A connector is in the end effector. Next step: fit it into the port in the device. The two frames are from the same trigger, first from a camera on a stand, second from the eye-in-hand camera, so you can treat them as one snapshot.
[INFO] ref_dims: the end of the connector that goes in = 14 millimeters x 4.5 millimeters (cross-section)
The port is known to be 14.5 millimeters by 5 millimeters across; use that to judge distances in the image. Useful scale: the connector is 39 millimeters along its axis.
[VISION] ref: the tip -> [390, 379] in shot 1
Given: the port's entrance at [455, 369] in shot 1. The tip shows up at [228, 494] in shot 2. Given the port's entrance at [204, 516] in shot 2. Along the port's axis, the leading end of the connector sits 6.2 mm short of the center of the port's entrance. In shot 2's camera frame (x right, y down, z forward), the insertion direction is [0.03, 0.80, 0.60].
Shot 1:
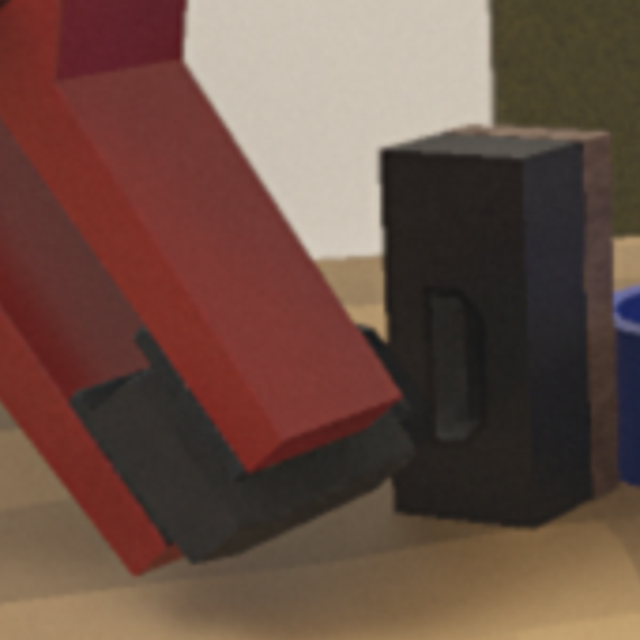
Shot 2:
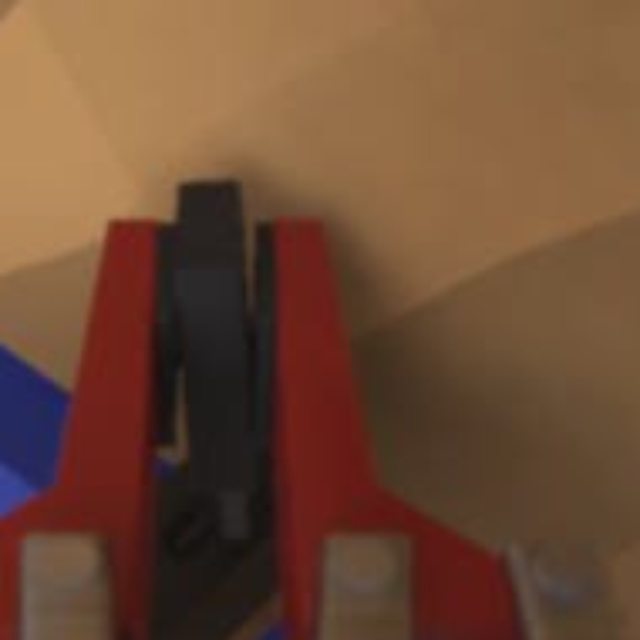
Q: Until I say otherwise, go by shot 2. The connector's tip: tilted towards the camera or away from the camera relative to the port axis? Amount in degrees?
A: towards, 1°

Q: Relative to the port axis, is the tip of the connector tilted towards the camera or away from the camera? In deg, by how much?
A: towards, 1°

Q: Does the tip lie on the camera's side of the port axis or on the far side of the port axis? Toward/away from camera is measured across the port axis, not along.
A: camera's side

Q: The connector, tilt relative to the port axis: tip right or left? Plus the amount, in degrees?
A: right, 2°

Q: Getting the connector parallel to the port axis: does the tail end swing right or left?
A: right

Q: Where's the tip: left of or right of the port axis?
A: right

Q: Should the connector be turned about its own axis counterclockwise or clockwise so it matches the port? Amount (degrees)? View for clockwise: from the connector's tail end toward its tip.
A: clockwise, 40°
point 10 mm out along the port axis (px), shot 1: [402, 390]
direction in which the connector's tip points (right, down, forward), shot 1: [0.36, -0.22, 0.91]
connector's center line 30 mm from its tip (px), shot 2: [213, 292]
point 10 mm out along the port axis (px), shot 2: [202, 458]
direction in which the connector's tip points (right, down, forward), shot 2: [0.06, 0.81, 0.58]
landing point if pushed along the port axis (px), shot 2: [229, 530]
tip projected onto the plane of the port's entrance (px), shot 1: [423, 367]

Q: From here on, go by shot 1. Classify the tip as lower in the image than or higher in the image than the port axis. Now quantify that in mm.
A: higher, 1.4 mm

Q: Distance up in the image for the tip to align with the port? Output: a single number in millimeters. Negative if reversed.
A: -1.4
